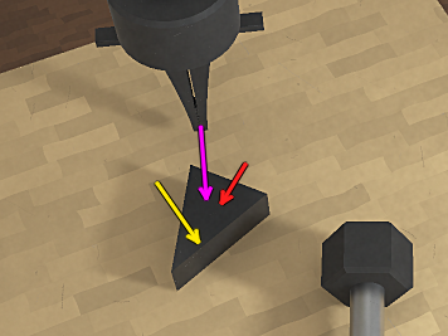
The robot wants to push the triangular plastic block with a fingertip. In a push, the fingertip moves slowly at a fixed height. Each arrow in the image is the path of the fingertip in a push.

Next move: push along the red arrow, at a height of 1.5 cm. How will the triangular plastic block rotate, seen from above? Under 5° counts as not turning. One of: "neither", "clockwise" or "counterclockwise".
neither

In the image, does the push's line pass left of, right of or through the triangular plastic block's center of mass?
Through it

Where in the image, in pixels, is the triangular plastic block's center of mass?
(212, 219)

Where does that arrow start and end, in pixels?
From (245, 164) to (221, 202)
